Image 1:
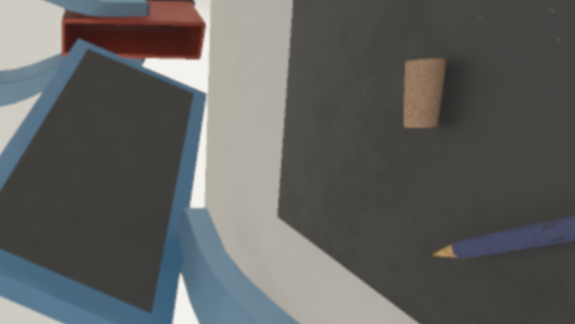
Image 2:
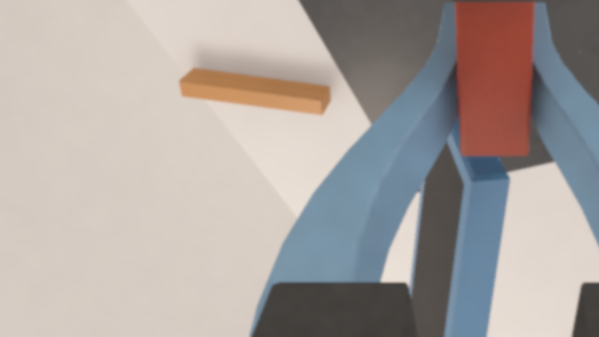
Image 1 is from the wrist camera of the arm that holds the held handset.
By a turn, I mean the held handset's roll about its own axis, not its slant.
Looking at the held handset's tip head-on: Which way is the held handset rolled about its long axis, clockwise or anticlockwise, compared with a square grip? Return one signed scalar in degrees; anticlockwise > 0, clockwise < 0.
16.2

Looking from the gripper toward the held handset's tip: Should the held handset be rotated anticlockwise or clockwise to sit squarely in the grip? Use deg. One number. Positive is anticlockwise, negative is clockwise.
16.2

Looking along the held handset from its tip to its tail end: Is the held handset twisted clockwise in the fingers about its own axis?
No

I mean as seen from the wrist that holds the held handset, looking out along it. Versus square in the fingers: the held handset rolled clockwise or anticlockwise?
Clockwise
